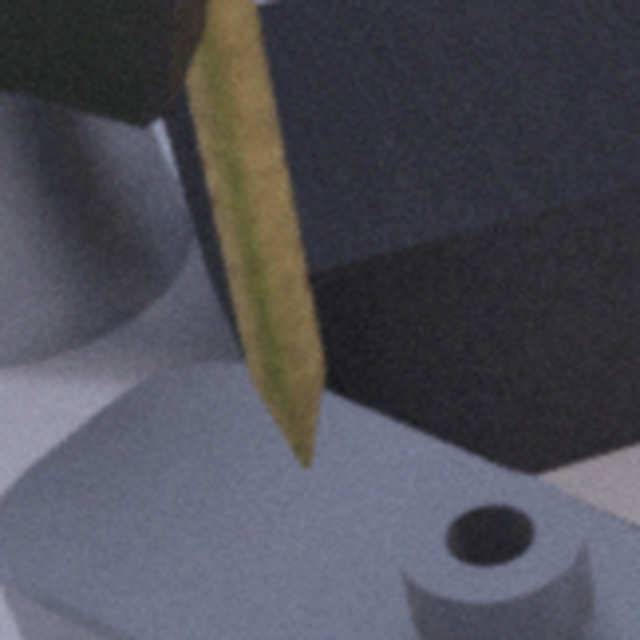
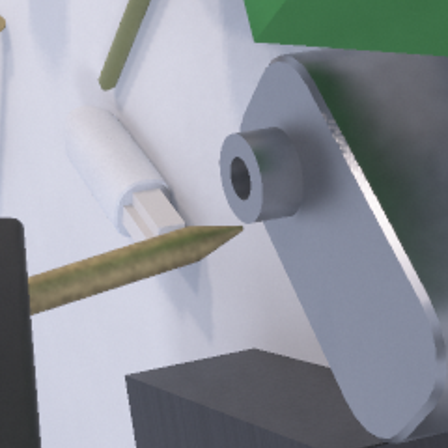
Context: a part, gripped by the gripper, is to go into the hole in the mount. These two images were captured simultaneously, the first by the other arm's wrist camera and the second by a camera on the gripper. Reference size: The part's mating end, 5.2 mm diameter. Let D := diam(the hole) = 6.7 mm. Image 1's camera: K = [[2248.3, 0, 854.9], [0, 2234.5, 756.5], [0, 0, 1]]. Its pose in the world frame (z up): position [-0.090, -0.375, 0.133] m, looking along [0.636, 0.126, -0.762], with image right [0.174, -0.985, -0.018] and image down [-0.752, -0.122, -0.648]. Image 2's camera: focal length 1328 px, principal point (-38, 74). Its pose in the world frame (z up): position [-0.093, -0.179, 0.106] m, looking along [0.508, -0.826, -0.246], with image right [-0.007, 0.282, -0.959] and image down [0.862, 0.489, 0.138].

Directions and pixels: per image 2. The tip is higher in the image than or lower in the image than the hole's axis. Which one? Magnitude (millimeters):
7.2 mm lower

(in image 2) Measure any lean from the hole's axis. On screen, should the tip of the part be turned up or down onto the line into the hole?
down

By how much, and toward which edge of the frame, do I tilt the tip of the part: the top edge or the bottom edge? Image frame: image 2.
7.1° toward the bottom edge

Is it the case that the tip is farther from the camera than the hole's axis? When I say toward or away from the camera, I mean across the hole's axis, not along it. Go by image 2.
No

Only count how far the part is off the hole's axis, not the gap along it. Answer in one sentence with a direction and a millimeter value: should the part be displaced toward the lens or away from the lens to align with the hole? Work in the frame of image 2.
It should be displaced 10.3 mm away from the lens.

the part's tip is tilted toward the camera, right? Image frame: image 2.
yes

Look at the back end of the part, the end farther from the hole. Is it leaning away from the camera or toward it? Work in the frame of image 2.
Away
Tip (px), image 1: (306, 465)
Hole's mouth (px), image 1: (490, 535)
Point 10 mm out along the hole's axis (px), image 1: (470, 433)
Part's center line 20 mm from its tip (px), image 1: (255, 214)
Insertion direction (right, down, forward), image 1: [0.02, 0.65, 0.76]
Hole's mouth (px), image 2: (240, 178)
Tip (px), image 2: (242, 227)
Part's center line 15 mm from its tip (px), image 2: (146, 258)
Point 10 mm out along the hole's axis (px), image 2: (180, 189)
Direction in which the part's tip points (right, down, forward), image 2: [0.95, -0.27, 0.18]
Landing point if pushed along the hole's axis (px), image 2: (280, 220)
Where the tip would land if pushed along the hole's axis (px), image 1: (323, 526)

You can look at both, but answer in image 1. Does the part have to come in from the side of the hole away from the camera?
Yes

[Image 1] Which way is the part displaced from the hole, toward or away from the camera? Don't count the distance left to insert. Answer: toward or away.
away
